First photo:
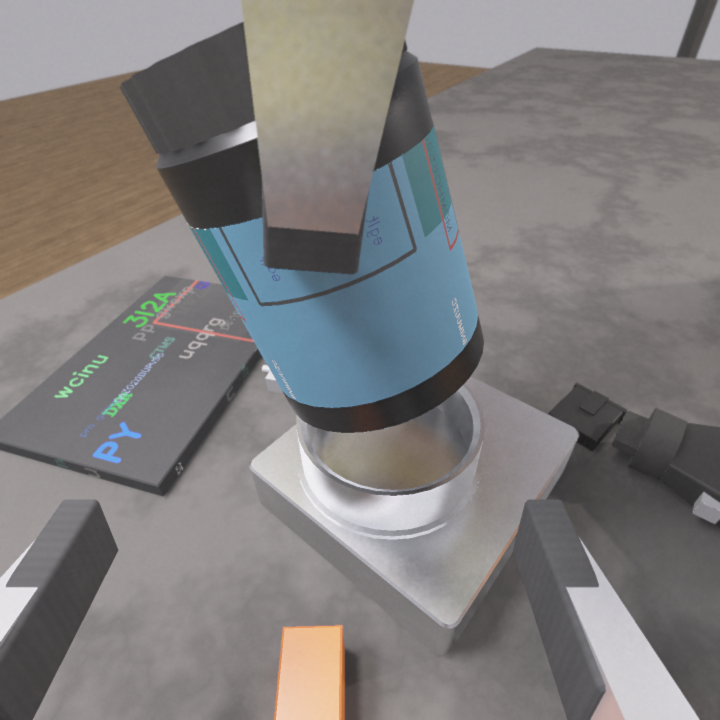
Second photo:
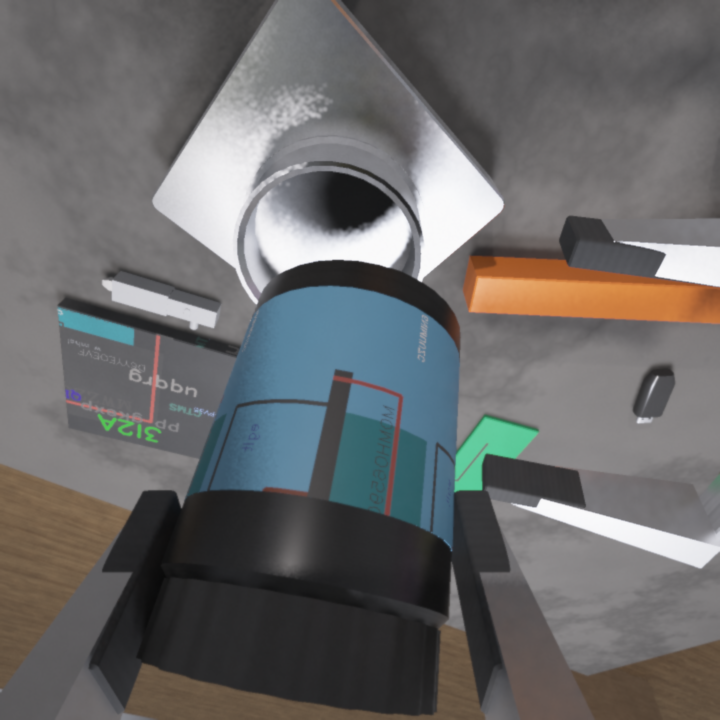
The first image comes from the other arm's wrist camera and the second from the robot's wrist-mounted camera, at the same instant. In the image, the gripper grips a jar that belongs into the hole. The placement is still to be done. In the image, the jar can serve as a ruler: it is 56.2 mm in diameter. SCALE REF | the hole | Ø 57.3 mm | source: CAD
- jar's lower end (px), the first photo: (383, 364)
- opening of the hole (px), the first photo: (389, 414)
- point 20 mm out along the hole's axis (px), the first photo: (390, 371)
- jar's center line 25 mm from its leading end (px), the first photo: (353, 287)
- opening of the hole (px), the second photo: (329, 262)
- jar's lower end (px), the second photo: (358, 328)
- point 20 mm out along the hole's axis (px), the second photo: (323, 293)
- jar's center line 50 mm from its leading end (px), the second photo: (322, 508)
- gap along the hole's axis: 33 mm
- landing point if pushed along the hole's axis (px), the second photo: (361, 271)
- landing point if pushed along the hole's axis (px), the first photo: (382, 439)
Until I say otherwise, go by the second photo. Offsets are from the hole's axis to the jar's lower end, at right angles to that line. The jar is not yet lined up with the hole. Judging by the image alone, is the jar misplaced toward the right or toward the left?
Toward the right
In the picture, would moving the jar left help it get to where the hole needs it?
Yes
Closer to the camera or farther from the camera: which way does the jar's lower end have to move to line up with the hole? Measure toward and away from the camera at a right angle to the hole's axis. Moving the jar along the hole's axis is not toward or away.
closer
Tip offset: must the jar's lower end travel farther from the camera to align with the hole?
no
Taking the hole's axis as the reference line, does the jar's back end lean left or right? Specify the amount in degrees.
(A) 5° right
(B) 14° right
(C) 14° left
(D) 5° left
D
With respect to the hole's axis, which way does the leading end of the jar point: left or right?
right
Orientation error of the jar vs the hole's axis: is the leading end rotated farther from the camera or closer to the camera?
closer
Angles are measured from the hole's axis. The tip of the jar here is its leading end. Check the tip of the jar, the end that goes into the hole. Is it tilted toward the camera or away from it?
Toward the camera
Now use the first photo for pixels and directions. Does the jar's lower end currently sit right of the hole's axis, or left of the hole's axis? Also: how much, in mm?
left, 2 mm
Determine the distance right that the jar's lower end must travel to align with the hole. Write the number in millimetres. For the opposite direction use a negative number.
2
